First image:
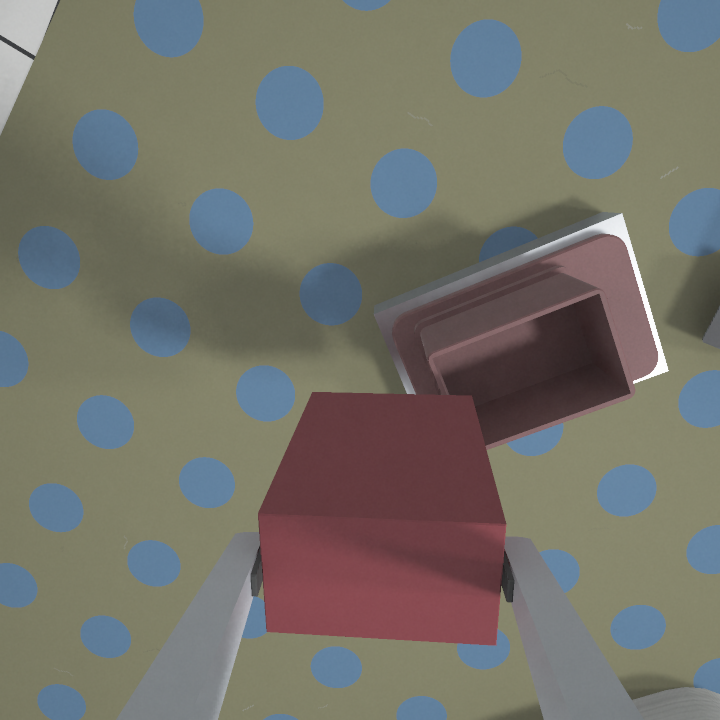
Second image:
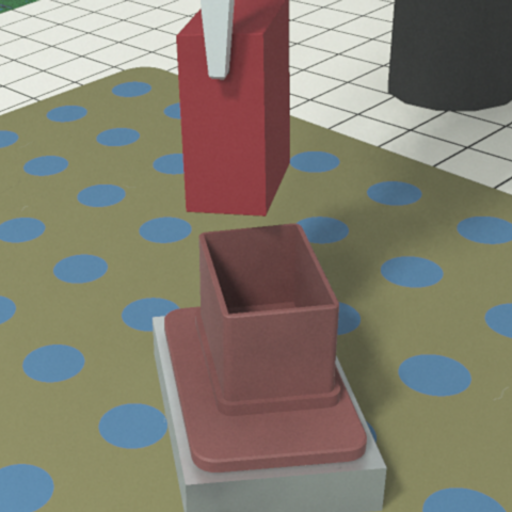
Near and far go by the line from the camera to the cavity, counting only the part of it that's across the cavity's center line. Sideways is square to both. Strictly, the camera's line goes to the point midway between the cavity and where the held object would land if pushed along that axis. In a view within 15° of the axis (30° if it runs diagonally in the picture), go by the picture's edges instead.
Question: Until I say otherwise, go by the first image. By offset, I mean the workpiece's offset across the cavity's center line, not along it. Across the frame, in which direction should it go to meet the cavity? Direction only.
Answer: right

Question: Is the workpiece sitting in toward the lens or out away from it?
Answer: out

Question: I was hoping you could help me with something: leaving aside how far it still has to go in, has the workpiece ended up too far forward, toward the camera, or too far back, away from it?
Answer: back

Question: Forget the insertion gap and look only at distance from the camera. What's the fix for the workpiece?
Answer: Move it toward the camera.

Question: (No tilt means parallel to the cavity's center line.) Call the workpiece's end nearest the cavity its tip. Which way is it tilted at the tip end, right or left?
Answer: right

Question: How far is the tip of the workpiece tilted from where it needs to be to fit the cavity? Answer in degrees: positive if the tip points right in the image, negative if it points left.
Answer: +3.3°

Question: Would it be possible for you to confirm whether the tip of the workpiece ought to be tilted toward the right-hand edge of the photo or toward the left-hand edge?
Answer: It ought to be tilted toward the left-hand edge.

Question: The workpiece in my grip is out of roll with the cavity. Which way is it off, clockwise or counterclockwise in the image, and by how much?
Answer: Clockwise, by 22.6°.
